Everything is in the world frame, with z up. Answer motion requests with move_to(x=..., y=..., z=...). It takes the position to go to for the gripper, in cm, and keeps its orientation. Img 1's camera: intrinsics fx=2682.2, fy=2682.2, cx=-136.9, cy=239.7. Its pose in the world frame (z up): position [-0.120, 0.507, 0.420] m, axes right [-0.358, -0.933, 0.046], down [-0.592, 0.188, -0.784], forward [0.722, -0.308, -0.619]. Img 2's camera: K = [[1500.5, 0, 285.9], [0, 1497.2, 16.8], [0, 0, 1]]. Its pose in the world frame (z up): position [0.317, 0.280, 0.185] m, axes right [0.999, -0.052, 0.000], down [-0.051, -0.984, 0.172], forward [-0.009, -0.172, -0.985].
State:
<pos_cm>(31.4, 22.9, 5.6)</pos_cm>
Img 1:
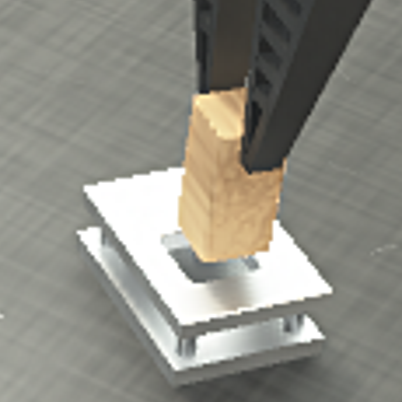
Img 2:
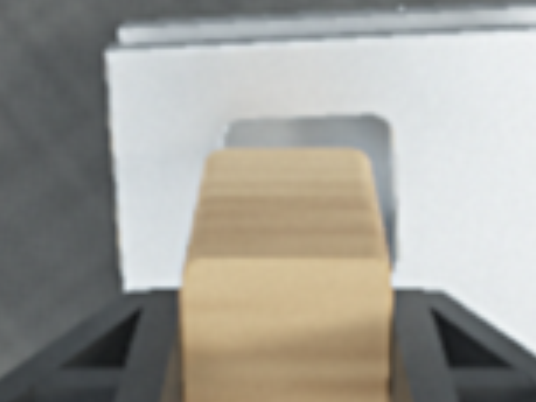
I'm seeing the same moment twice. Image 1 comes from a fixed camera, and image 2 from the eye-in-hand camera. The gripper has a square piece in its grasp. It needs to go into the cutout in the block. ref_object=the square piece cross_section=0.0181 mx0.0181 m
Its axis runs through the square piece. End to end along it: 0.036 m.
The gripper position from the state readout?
(31.4, 22.9, 5.6)
